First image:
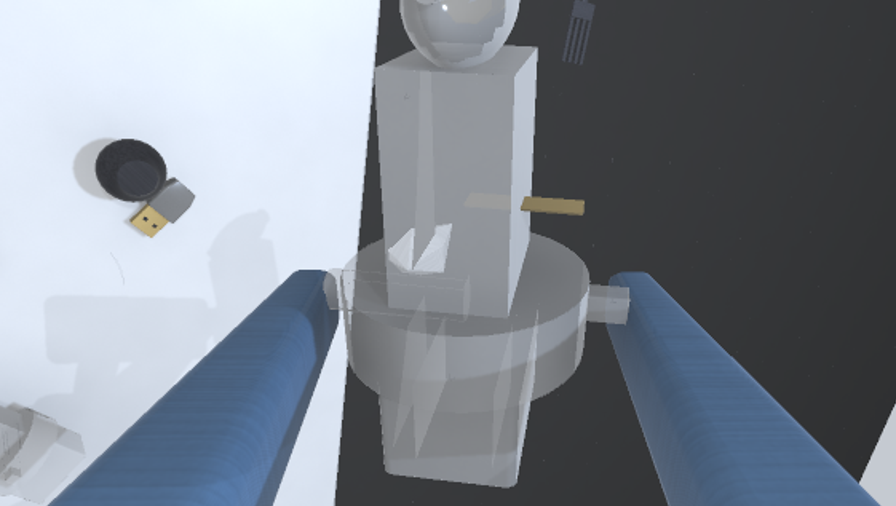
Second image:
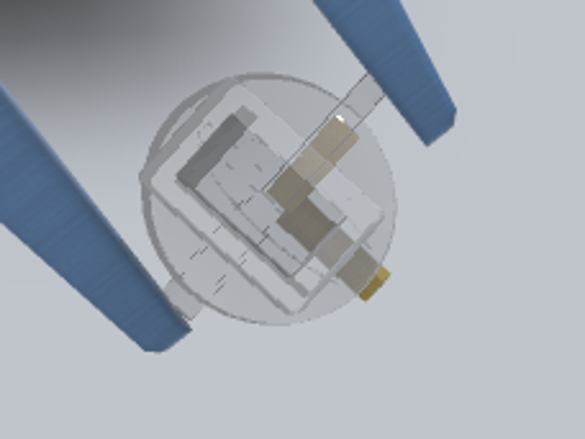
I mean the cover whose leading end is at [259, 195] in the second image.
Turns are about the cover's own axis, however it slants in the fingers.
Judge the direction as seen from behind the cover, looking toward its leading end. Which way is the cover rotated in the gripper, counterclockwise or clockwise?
Clockwise
